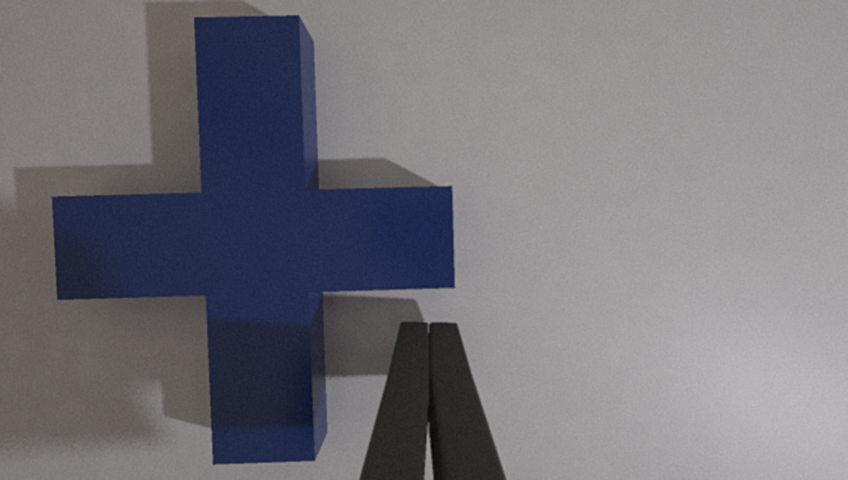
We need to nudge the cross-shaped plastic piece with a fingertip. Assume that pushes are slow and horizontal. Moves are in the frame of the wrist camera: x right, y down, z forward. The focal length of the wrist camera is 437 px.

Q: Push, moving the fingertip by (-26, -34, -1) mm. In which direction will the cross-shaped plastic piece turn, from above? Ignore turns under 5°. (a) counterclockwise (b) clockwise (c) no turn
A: a

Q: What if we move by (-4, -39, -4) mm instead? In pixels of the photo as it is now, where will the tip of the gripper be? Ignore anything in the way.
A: (414, 224)
